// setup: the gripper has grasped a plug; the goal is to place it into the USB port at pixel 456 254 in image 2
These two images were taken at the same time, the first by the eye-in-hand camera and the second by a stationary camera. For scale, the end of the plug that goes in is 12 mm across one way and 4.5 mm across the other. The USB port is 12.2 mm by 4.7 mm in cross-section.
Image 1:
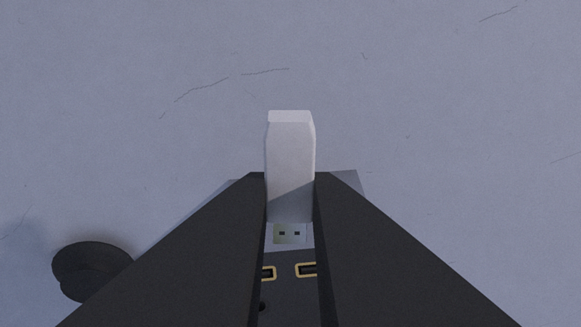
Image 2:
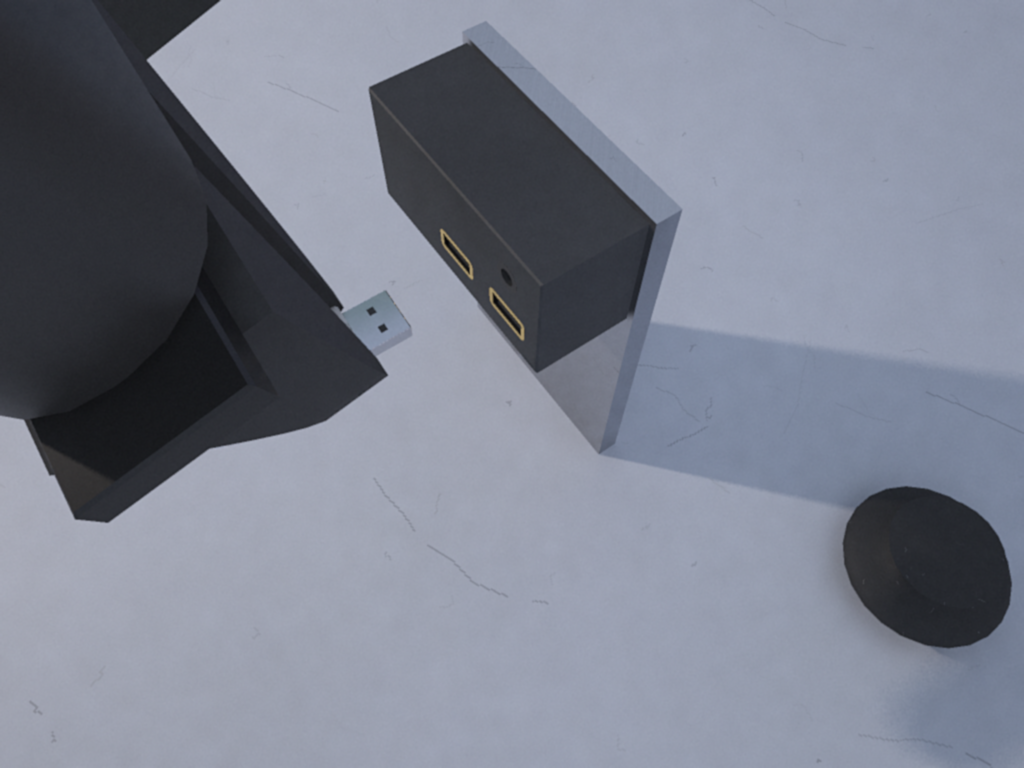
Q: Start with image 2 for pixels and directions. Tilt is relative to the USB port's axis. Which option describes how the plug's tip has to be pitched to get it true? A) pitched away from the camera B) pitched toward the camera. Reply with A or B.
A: A
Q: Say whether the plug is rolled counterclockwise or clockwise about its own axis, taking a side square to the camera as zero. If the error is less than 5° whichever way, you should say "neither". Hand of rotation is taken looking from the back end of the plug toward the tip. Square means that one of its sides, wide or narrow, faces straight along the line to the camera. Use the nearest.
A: counterclockwise
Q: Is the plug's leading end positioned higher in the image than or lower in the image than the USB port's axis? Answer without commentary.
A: lower
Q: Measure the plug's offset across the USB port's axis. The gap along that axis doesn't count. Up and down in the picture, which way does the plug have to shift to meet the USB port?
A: Up
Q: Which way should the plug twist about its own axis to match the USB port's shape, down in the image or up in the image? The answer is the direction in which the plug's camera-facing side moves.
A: up
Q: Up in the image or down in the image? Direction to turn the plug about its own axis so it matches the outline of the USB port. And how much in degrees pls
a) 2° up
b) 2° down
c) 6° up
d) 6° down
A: c
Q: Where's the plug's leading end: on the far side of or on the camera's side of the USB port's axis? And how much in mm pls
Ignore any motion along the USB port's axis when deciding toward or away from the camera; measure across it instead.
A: camera's side, 8 mm
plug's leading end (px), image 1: (289, 240)
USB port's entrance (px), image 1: (313, 269)
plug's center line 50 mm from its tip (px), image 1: (289, 119)
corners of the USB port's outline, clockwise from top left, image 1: (297, 265), (328, 262), (330, 272), (299, 275)
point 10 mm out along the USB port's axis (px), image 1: (314, 252)
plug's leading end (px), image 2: (399, 312)
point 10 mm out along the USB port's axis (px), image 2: (423, 272)
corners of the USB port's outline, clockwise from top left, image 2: (443, 232), (469, 264), (470, 275), (444, 244)
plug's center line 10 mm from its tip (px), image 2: (362, 333)
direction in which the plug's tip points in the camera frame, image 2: [0.83, -0.50, 0.24]
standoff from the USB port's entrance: 22 mm
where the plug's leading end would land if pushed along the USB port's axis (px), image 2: (477, 269)
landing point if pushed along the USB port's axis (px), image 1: (290, 279)
